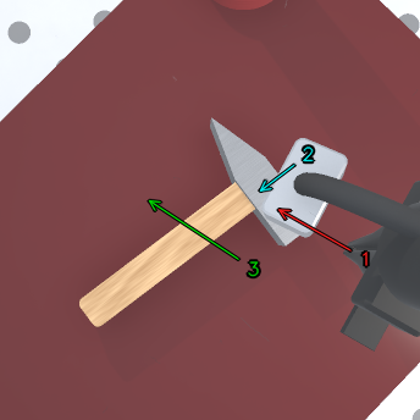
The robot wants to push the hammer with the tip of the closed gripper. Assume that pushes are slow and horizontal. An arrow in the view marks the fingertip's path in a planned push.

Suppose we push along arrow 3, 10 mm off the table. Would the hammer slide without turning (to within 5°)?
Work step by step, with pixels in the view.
The push goes from (238, 259) to (149, 200).
In the view, it goes mostly left.
The center of mass is at (253, 194).
The push's line passes below the center of mass.
Pushing left, below the center of mass, turns it clockwise.
Answer: No.
